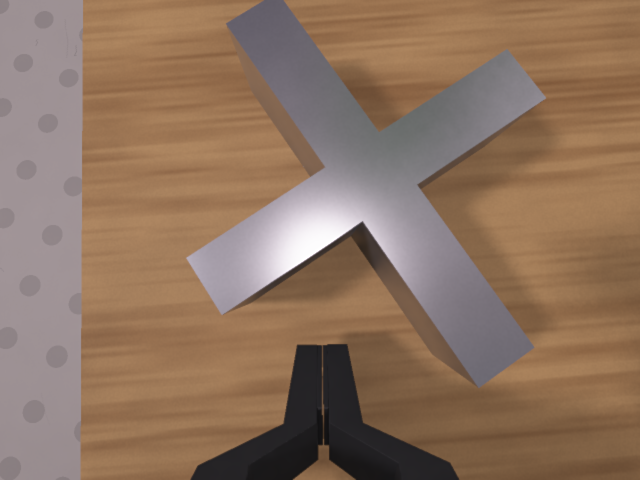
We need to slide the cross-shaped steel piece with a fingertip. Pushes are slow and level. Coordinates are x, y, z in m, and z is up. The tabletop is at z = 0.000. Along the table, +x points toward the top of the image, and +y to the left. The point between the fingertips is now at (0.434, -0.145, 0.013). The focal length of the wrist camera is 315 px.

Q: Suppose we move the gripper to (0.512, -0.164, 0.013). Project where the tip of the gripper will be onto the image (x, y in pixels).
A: (378, 130)

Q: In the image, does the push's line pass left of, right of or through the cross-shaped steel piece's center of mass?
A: Through it

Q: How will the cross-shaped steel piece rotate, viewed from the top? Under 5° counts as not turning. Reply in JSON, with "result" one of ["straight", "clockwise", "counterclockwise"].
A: {"result": "straight"}
